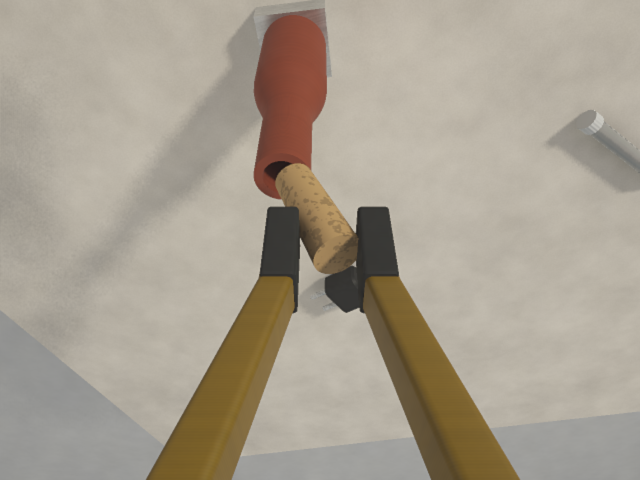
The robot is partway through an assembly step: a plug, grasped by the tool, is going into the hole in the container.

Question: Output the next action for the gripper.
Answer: Tilt the plug's back end 21 degrees to the left and 3 degrees away from the viewer, pivoting on its tip. Shift the plug 4.1 mm to the left and 8.7 mm away from the viewer. Then push it straight in.
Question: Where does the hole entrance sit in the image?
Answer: [282, 177]
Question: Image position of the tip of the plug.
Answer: [294, 180]
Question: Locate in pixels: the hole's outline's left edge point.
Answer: [262, 175]
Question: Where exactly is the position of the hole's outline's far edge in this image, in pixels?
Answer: [281, 192]
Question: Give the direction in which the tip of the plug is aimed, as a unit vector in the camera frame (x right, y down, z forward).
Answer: [-0.37, -0.65, 0.67]
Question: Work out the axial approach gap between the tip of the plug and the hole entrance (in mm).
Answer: 12.4
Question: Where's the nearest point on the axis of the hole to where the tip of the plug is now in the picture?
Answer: [280, 199]
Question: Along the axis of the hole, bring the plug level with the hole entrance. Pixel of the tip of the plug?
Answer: [295, 158]
